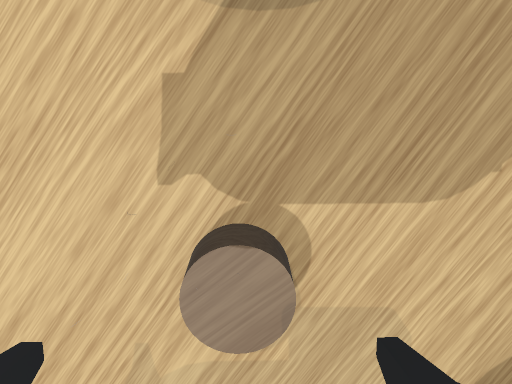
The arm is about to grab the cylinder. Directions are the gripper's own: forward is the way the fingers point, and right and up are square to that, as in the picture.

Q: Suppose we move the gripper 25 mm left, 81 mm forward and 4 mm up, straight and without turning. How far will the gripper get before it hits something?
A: About 63 mm

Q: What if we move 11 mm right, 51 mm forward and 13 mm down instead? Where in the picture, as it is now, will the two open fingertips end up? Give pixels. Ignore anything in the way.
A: [137, 306] and [369, 303]

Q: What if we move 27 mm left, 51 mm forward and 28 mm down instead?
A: [34, 346] and [264, 343]

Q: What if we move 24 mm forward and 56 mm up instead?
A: [59, 120] and [363, 118]

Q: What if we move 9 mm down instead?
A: [47, 380] and [374, 376]

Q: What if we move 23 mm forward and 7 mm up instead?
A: [73, 286] and [357, 282]

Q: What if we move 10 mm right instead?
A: [82, 350] and [415, 345]
